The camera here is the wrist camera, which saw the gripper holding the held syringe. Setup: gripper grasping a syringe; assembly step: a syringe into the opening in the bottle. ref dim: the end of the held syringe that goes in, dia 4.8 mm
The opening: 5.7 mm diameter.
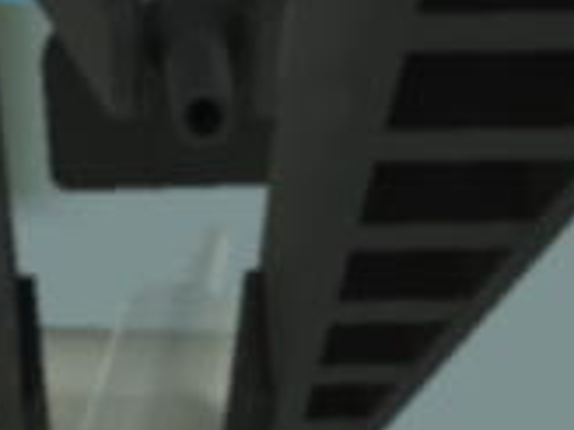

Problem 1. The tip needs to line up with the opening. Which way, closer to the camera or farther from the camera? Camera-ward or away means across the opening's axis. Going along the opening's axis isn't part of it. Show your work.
Tip at (213, 238), opening at (204, 117)
Gap along the axis ≈ 37.3 mm
Pushed straight in, it lands at (192, 94)
Its miss has a component of 24.8 px closer to the camera
Scale that way ≈ 7.03 px/mm
Offset = 24.8 / 7.03 = 3.5 mm
Answer: Farther
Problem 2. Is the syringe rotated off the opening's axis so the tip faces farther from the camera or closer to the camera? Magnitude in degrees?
Closer, 6°
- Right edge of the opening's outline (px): (223, 113)
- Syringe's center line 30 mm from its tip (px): (162, 412)
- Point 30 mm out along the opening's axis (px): (221, 231)
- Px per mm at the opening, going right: 7.0
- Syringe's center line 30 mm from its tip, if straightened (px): (234, 385)
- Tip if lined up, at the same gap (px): (226, 262)
